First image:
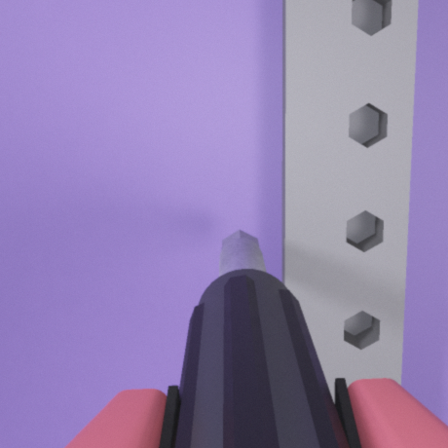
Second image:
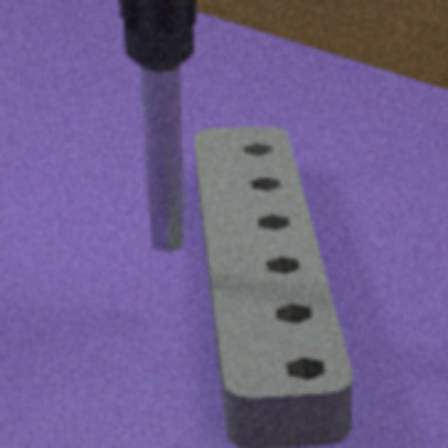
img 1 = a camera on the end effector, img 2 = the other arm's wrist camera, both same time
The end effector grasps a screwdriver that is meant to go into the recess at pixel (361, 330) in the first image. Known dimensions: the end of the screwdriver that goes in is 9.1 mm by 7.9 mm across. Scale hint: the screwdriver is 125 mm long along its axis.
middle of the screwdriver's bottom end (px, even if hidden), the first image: (240, 248)
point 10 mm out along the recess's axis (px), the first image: (368, 344)
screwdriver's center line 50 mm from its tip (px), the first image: (247, 319)
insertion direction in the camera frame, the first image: [-0.02, -0.24, 0.97]
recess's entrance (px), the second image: (294, 313)
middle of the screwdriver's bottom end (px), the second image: (167, 245)
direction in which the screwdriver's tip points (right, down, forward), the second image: [-0.04, 0.80, 0.60]
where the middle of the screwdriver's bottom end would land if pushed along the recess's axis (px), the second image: (169, 275)
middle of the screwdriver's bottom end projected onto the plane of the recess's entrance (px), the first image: (240, 241)
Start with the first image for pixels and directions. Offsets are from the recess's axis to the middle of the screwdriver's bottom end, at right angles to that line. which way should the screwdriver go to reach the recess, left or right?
right
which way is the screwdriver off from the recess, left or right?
left
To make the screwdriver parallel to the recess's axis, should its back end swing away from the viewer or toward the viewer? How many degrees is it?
toward, 1.2 degrees
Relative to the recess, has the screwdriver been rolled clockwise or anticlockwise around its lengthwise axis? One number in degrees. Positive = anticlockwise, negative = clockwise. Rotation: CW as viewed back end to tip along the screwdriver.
+1.9
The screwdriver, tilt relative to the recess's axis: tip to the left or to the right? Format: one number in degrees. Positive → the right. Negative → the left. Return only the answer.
-1.2
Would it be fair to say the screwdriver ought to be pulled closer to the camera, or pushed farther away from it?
pushed
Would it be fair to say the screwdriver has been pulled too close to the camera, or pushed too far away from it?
pulled
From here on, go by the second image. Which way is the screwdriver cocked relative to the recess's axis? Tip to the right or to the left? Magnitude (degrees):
left, 1.6 degrees
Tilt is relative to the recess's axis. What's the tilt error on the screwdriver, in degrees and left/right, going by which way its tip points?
1.6° left
